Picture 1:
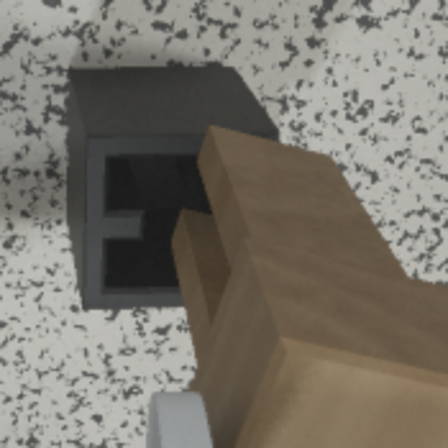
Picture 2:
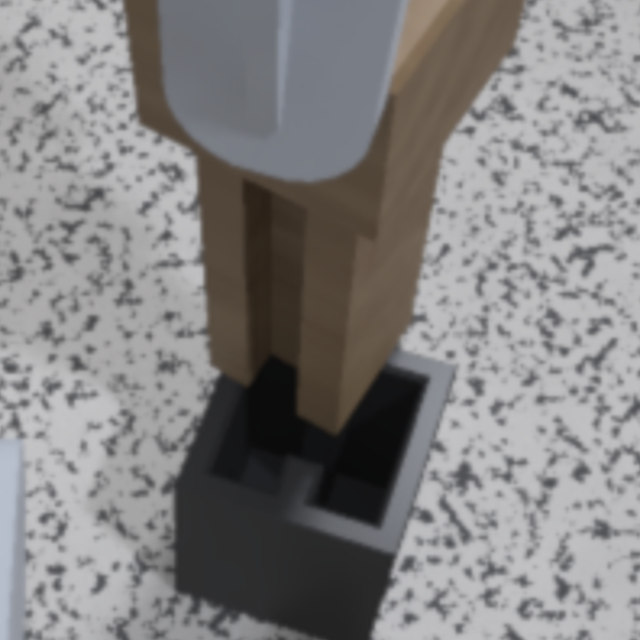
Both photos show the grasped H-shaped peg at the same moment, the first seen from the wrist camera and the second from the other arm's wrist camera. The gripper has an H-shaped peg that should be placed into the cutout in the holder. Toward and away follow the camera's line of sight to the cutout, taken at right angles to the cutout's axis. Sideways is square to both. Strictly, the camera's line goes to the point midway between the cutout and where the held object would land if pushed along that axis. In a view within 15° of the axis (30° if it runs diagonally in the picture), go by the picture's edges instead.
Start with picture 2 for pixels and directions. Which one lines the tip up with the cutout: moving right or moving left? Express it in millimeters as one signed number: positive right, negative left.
+3.0

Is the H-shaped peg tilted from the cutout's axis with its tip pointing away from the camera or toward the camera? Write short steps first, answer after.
If it were straight, the H-shaped peg would be seen about 33° from end-on
It's seen about 29° from end-on
Its tail end leans 33 - 29 = 4° toward the camera, so its tip points away from the camera
Answer: Away

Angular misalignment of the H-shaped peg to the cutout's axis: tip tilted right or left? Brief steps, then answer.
Tip at (310,344)
30 mm back along its center line: (317,236)
If it were straight, that would be at (327,224)
The difference has a component of 8.7 px left
At about 7.44 px/mm, that's 8.7 / 7.44 = 1.2 mm
Its tail end leans asin(1.2 / 30) = 2° that way, so its tip points right
Answer: Right

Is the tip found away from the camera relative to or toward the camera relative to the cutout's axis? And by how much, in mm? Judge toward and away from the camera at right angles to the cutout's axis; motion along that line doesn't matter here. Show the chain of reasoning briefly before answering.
Picture 2: tip at (310,344), cutout at (318,424)
Picture 1: tip at (249,199), cutout at (177,226)
Let g be the gap along the axis, d the offset away from picture 2's camera, and s the offset to the right in picture 2
s ≈ -3.0 mm
In picture 2 it looks 11.9 mm out along the axis: 0.5 g + 0.87 d + 0.01 s = 11.9
In picture 1 it looks 13.4 mm across the axis (right is positive): 0.97 d - 0.23 s = 13.4
Solving: g = 1.1 mm, d = 13.1 mm
Answer: 13.1 mm away

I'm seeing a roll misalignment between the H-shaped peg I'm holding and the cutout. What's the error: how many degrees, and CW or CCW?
14° CW

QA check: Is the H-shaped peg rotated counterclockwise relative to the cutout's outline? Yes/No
No
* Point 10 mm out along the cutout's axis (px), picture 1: (186,249)
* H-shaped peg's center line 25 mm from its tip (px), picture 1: (272,257)
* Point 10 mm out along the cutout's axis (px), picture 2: (324,390)
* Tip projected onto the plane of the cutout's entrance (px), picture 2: (309,348)
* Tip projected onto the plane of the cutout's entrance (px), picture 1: (247,197)
